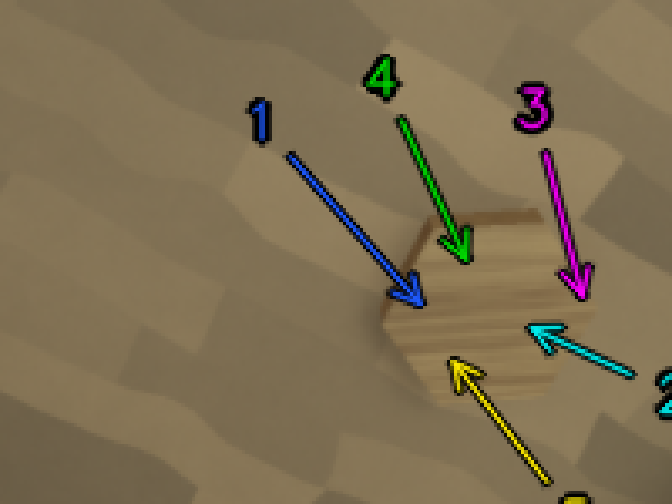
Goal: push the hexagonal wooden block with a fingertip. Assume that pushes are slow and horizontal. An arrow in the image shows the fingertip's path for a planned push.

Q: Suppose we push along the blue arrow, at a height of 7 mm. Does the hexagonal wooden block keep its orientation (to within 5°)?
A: No.
